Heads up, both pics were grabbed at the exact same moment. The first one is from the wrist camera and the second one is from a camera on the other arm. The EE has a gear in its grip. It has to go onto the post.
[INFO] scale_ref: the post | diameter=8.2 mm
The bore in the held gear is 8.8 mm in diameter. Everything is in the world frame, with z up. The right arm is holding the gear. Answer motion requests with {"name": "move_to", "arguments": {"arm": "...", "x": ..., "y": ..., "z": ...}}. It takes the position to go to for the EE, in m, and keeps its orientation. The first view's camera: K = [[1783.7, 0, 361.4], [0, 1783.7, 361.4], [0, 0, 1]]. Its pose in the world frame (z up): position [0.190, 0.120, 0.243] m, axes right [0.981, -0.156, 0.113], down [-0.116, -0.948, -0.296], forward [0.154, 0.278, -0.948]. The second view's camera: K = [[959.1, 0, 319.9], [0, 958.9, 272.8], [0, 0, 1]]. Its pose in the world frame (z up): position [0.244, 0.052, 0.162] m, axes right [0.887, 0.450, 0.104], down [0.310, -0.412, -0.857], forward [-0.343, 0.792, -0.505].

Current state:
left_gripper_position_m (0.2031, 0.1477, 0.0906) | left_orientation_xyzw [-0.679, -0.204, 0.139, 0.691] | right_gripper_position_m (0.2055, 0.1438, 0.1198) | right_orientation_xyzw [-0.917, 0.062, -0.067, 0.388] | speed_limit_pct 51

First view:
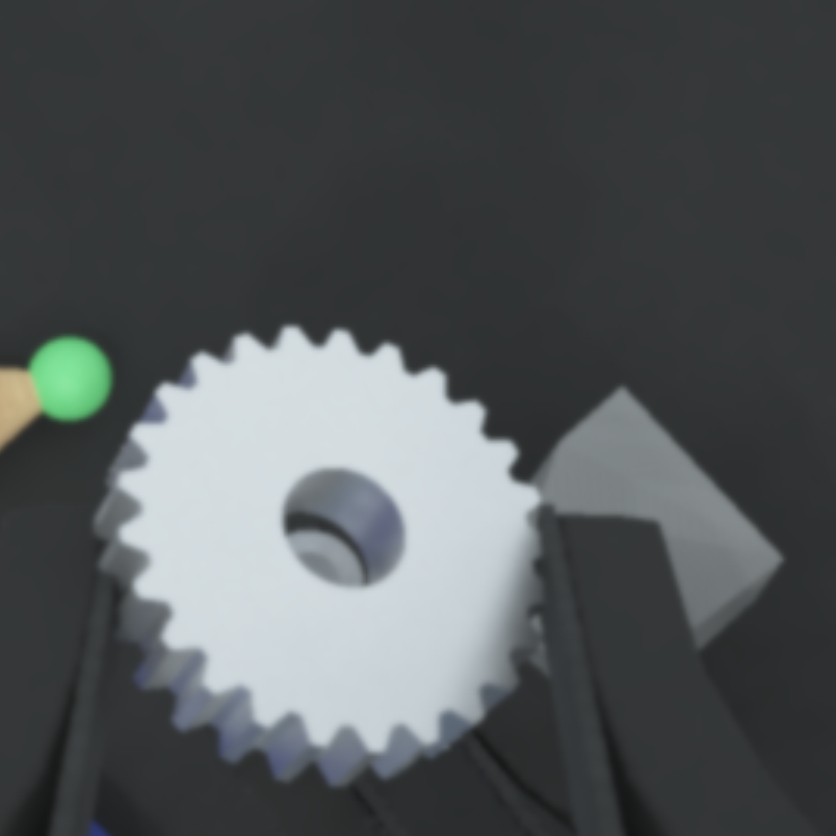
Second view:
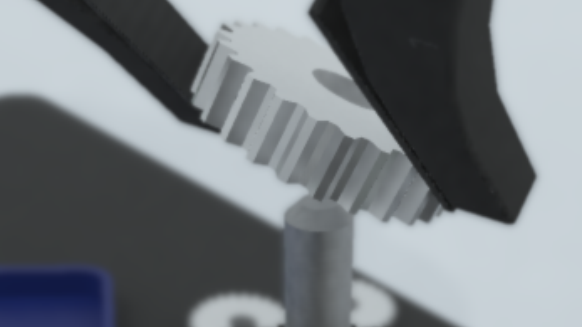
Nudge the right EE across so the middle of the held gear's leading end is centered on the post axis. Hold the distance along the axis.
{"name": "move_to", "arguments": {"arm": "right", "x": 0.2055, "y": 0.1437, "z": 0.1198}}
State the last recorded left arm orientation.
[-0.679, -0.204, 0.139, 0.691]
